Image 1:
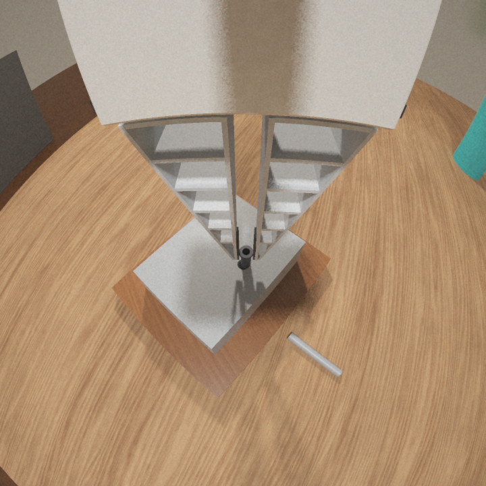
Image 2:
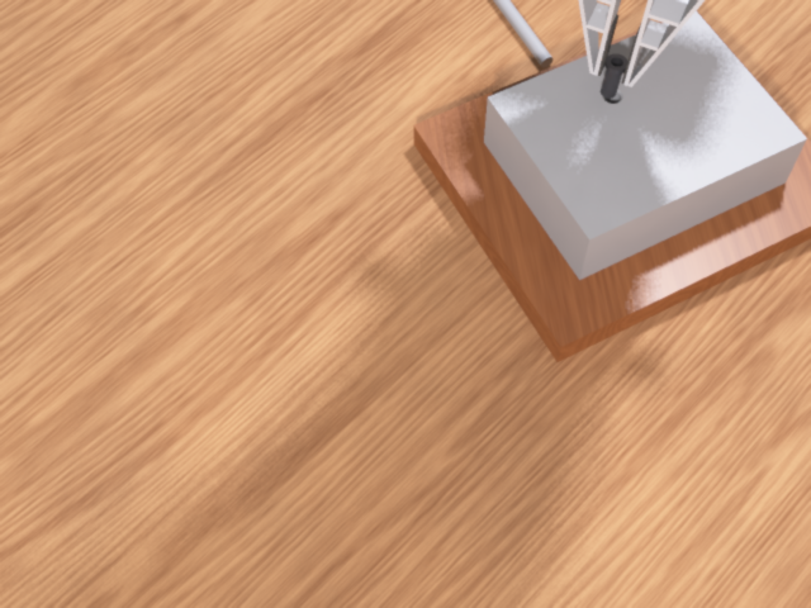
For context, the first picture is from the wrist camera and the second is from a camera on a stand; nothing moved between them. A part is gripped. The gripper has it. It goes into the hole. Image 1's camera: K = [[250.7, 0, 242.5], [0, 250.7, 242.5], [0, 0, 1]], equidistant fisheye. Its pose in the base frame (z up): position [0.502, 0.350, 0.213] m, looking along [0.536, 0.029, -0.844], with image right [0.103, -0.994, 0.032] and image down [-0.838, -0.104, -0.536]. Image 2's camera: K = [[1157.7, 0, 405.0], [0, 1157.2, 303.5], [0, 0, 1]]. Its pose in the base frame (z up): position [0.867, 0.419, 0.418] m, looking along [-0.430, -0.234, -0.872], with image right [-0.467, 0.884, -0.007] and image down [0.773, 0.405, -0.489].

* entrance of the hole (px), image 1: (242, 264)
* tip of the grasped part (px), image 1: (245, 263)
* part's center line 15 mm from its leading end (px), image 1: (246, 253)
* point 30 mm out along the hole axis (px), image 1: (244, 239)
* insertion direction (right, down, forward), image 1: [-0.03, 0.54, 0.84]
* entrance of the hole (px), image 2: (612, 95)
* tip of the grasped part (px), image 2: (608, 92)
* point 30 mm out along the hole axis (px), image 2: (625, 42)
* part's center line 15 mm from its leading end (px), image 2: (616, 65)
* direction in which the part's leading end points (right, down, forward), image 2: [-0.04, 0.51, 0.86]
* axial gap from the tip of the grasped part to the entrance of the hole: 0.001 m
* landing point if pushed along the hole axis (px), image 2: (607, 94)
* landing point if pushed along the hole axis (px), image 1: (245, 264)
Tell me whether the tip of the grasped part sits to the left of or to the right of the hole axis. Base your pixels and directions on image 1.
right
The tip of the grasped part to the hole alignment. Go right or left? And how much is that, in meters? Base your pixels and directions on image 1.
left, 0.002 m
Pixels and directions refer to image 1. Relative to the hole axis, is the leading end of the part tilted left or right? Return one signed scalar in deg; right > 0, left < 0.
+2
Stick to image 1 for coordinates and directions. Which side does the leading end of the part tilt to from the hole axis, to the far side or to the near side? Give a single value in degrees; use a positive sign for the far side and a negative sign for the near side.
+3
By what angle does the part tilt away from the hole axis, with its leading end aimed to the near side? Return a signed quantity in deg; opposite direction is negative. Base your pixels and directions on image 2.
+2
